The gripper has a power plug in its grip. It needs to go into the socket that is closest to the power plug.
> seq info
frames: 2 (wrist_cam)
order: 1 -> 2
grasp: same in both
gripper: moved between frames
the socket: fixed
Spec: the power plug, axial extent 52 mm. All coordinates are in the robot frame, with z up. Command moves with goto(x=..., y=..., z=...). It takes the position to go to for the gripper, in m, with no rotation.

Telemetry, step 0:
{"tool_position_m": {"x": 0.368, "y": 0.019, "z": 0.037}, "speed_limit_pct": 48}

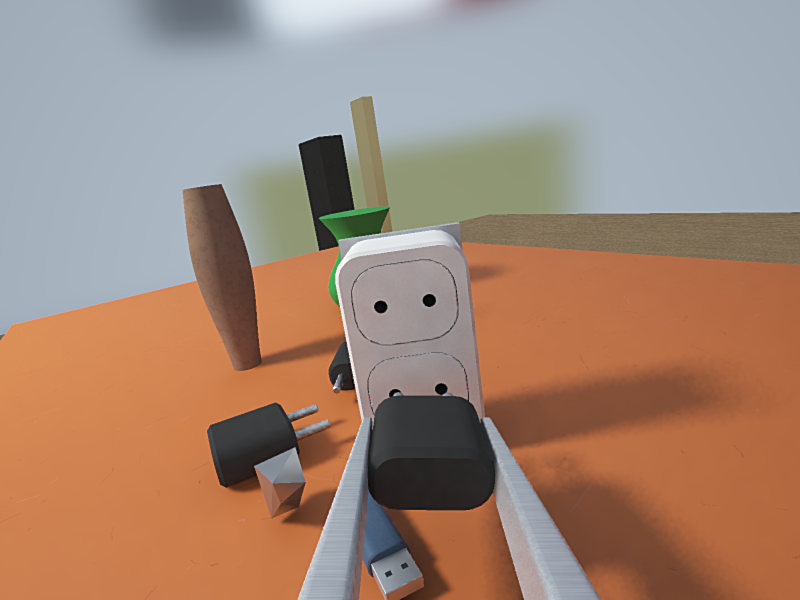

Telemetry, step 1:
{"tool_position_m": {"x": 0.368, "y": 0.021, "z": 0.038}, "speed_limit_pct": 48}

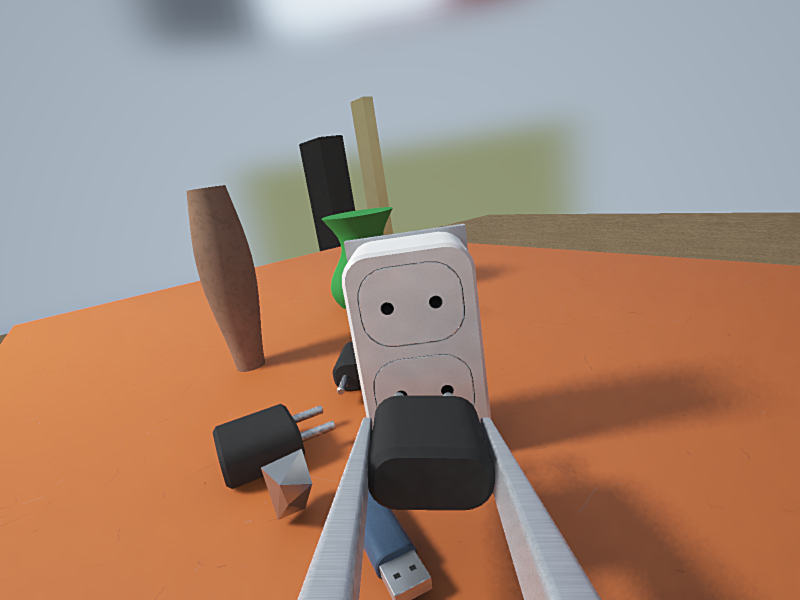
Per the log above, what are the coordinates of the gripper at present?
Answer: {"x": 0.368, "y": 0.021, "z": 0.038}
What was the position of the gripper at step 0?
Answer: {"x": 0.368, "y": 0.019, "z": 0.037}
